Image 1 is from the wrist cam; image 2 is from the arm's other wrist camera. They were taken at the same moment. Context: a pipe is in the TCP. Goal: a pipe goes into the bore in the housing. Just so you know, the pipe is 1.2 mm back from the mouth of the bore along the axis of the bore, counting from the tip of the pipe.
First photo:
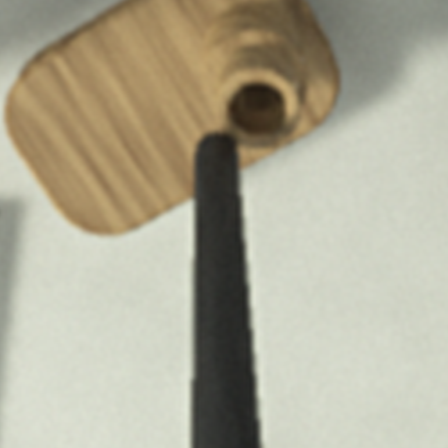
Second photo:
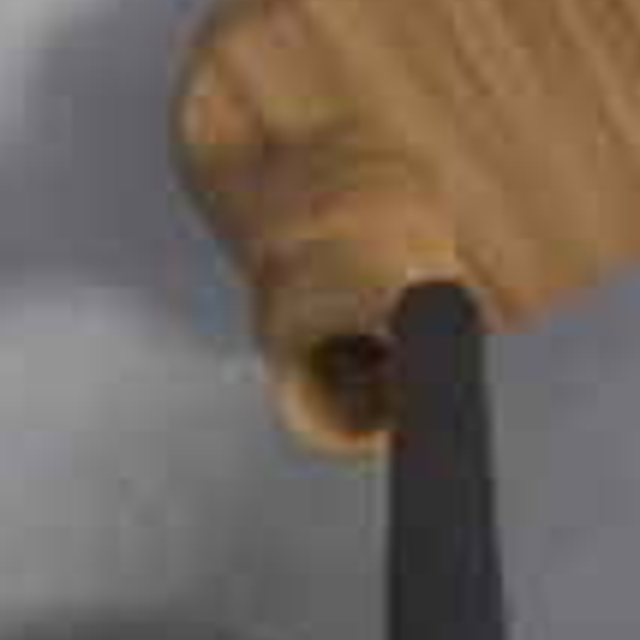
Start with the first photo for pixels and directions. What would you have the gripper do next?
Move the pipe 6.2 mm right and 5.3 mm towards the camera. Then guide it straight in.
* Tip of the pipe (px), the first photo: (216, 152)
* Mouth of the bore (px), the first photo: (258, 110)
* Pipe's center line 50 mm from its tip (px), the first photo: (222, 334)
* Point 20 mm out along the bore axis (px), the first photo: (264, 159)
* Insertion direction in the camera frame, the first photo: [-0.01, -0.40, 0.91]
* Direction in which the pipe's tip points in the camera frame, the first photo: [-0.02, -0.43, 0.90]
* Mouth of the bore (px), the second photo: (353, 388)
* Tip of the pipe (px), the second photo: (436, 319)
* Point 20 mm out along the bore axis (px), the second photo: (350, 523)
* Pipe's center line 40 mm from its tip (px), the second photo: (445, 597)
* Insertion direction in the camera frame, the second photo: [-0.03, -0.46, 0.89]
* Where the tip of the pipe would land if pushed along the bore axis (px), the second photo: (436, 312)
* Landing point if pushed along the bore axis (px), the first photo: (216, 149)
